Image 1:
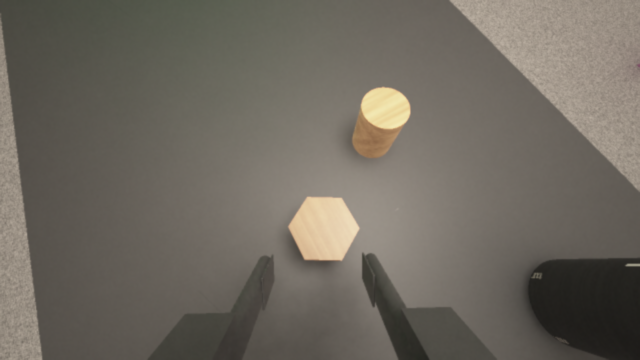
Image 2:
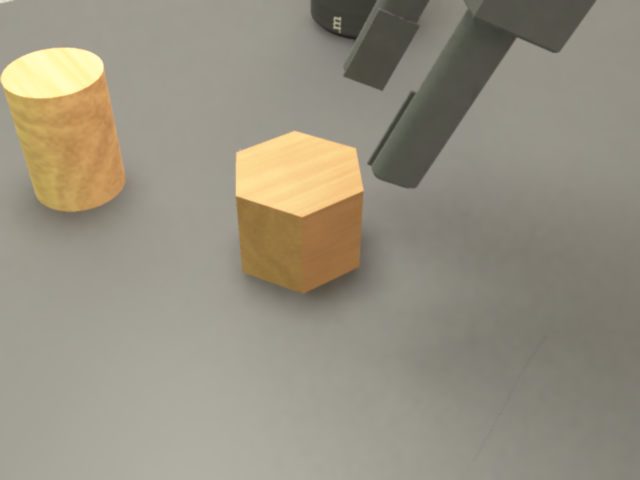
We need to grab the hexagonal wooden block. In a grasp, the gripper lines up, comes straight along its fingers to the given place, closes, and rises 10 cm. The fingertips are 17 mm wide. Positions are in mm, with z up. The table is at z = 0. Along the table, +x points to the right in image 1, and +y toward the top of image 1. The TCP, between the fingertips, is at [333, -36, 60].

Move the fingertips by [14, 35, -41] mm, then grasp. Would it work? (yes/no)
no
